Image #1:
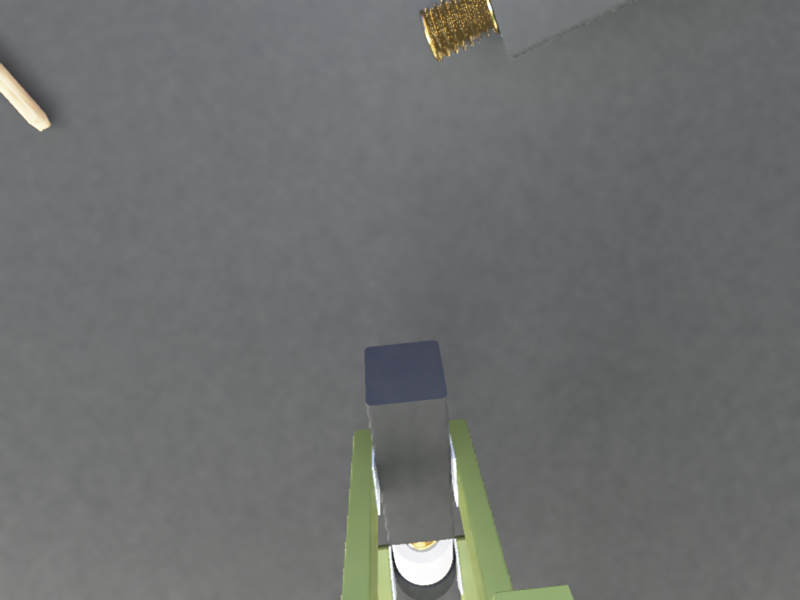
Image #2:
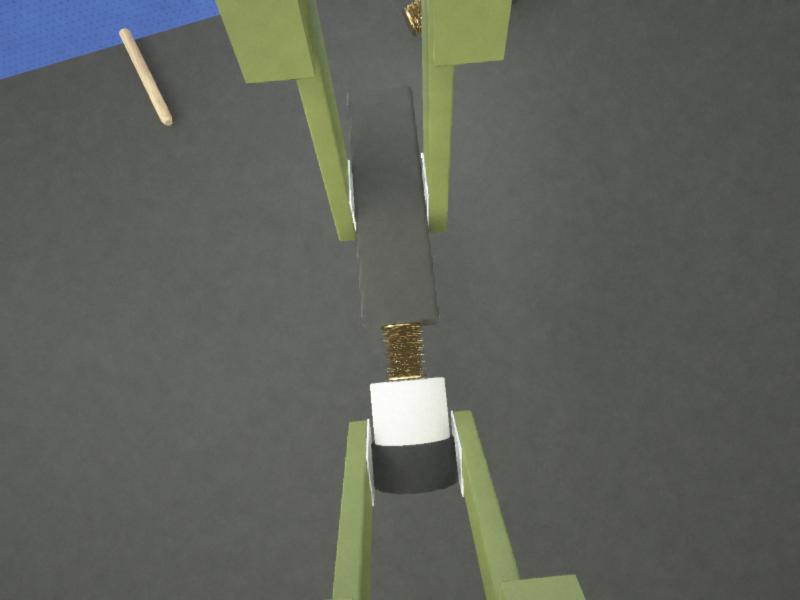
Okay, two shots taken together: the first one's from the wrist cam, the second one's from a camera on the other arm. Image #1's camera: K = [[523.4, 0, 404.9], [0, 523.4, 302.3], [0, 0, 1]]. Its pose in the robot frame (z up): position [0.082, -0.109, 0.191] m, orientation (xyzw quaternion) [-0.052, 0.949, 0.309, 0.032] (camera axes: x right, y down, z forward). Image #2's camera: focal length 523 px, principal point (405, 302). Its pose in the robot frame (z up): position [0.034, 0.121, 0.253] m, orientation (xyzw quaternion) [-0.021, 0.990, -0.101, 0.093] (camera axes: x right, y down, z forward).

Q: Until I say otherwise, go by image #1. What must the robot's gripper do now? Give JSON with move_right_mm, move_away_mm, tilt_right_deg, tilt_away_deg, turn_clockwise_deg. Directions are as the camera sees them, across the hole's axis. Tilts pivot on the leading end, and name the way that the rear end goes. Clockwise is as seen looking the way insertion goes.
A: {"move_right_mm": 0.2, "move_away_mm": -0.1, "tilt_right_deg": 0, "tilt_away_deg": 0, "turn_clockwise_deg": 0}
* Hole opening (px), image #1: (421, 533)
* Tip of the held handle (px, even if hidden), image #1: (421, 532)
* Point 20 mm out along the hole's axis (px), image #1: (419, 511)
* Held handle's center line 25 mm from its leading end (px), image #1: (418, 504)
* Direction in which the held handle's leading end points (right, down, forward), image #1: [0.07, 0.75, 0.65]
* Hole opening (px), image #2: (407, 380)
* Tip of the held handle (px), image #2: (406, 379)
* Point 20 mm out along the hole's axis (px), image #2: (402, 326)
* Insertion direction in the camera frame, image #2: [0.09, 0.99, -0.13]
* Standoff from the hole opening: 0 mm
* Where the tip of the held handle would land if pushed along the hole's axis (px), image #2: (406, 380)
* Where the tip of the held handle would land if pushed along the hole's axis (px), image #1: (421, 533)
